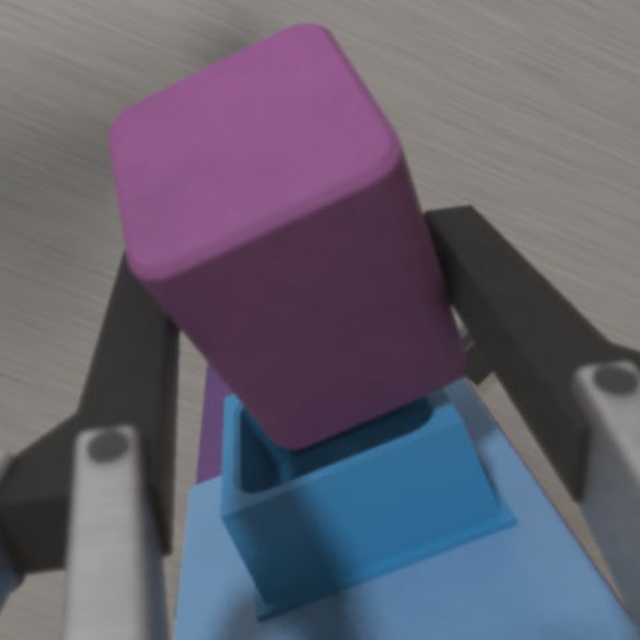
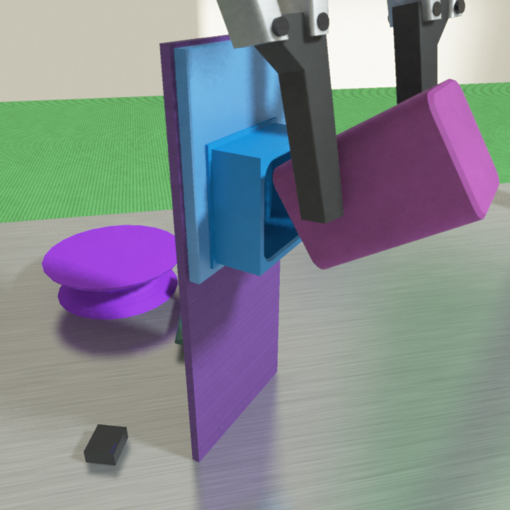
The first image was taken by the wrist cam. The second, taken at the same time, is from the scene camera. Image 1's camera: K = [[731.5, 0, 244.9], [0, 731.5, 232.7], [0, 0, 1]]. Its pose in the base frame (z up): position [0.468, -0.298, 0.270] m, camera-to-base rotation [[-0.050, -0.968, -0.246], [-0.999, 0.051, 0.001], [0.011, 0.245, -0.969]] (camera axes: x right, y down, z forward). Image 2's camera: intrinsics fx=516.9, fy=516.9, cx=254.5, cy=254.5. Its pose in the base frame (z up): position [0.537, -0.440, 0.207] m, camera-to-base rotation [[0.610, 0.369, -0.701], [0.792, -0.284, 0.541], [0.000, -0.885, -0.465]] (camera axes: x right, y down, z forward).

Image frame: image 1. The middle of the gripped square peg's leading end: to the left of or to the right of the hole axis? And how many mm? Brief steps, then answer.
Leading end at (341, 335), hole at (324, 407)
Gap along the axis ≈ 15.1 mm
Pushed straight in, it lands at (369, 399)
Its miss has a component of 44.7 px right
Scale that way ≈ 4.9 px/mm
Offset = 44.7 / 4.9 = 9.1 mm
Answer: right, 9.1 mm
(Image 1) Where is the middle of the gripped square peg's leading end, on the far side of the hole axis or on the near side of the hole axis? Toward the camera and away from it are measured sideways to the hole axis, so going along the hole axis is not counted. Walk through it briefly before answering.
Image 1: leading end at (341, 335), hole at (324, 407)
Image 2: leading end at (315, 206), hole at (290, 200)
Let g be the gap along the axis, d the offset away from image 1's camera, and s the offset to the right in image 1
s ≈ 9.1 mm
In image 1 it looks 11.2 mm out along the axis: 0.88 g + 0.47 d - 0.02 s = 11.2
In image 2 it looks 0.4 mm across the axis (down is positive): 0.89 d + 0.46 s = 0.4
Solving: g = 15.2 mm, d = -4.3 mm
Answer: near side
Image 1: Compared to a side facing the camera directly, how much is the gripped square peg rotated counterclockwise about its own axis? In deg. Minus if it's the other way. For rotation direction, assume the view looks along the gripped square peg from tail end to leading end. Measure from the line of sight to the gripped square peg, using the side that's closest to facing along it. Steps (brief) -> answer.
Across its leading end, its midline runs from (257, 372) to (427, 297)
Square to the camera, that would run from (259, 378) to (424, 292)
So it's rolled about 4° clockwise
Answer: -4
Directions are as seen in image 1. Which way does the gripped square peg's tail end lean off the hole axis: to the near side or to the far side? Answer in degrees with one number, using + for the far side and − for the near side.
-32
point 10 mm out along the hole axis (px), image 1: (305, 367)
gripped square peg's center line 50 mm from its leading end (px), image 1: (250, 163)
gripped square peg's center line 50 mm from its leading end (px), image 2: (448, 152)
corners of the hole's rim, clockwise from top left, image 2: (265, 165), (314, 139), (309, 227), (264, 264)
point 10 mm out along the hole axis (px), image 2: (313, 205)
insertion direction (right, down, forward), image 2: [-0.85, -0.24, 0.46]
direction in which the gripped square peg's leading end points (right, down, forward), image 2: [-0.74, 0.28, 0.61]
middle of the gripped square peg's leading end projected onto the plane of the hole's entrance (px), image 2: (279, 198)
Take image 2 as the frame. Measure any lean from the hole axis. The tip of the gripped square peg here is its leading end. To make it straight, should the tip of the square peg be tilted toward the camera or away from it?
The tip should be tilted 13° toward the camera.
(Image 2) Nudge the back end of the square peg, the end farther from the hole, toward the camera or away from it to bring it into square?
Away from it
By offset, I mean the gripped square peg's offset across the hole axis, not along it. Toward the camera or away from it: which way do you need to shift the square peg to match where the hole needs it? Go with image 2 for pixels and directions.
Away
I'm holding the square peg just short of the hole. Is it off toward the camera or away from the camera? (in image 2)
It's off toward the camera.
